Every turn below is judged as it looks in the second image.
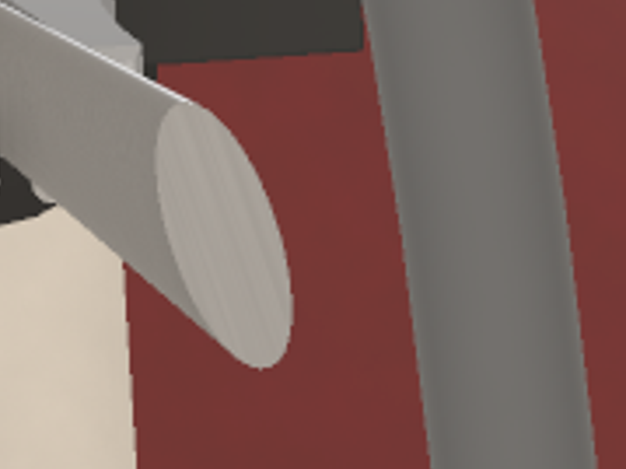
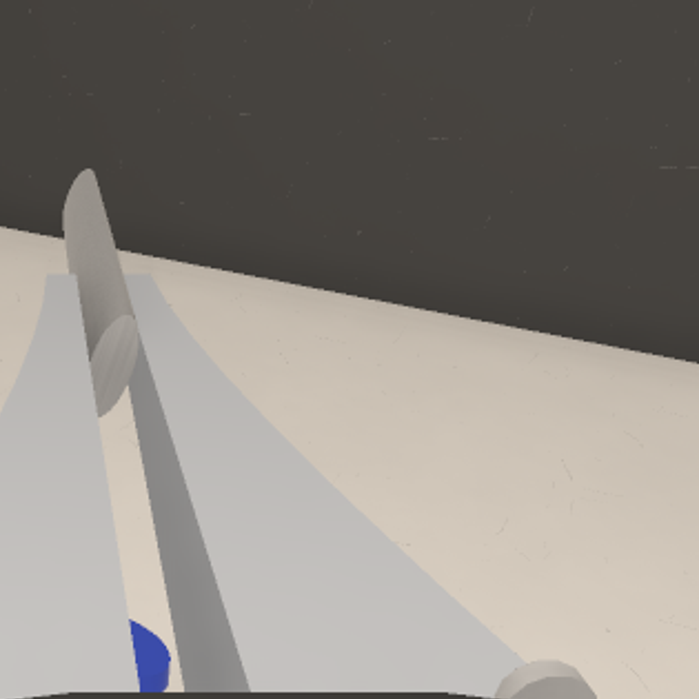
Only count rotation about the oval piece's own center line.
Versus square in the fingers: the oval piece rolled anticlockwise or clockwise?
clockwise
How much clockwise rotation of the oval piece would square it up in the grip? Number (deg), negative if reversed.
-17
